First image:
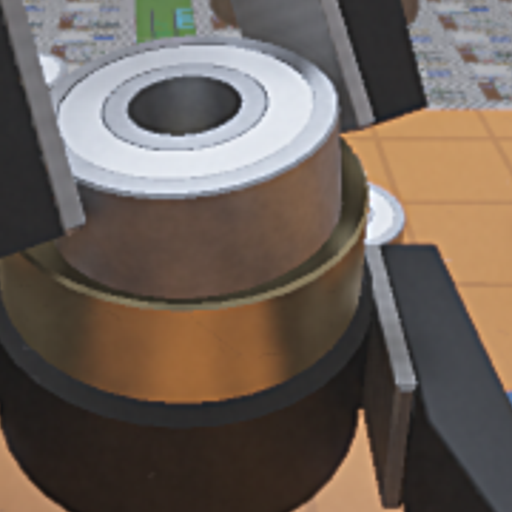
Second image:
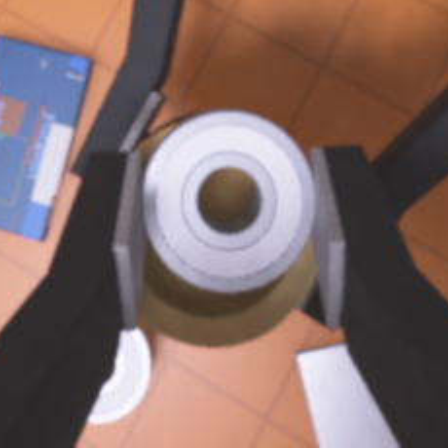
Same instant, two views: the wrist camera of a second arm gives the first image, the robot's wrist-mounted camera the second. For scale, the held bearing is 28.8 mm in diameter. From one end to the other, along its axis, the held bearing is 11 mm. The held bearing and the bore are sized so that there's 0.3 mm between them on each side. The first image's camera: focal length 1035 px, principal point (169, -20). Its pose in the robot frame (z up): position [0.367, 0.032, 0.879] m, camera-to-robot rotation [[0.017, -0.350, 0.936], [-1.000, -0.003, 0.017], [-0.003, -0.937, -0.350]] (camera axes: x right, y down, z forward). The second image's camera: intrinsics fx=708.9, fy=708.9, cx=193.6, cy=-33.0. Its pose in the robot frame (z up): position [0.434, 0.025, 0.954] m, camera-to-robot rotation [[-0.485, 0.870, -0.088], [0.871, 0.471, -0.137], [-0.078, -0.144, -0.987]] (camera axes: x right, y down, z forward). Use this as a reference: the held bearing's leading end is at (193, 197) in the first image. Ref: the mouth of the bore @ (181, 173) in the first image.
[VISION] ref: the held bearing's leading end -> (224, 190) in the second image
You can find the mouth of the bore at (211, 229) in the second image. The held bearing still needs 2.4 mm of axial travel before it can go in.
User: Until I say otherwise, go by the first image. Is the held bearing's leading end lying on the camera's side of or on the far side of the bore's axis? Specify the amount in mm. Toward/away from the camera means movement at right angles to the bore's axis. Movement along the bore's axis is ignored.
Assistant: 7.1 mm to the camera's side

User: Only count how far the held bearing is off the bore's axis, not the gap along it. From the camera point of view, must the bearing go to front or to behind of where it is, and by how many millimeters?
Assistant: To behind, 7.1 mm

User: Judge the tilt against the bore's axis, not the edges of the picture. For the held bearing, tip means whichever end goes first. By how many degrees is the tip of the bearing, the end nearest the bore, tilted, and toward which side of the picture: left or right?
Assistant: 6° to the right

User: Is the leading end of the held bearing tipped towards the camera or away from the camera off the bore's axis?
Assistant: Towards

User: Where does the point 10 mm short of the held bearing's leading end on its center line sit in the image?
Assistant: (185, 109)

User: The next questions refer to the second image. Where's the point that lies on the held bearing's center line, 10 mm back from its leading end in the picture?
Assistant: (228, 199)

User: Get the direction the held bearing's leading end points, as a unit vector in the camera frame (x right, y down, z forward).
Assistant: [-0.03, 0.15, 0.99]

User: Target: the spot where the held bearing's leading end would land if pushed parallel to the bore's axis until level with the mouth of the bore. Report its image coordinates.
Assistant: (224, 189)

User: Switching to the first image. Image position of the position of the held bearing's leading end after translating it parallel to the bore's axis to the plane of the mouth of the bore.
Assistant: (193, 216)

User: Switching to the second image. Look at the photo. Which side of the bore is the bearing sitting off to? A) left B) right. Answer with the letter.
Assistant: B
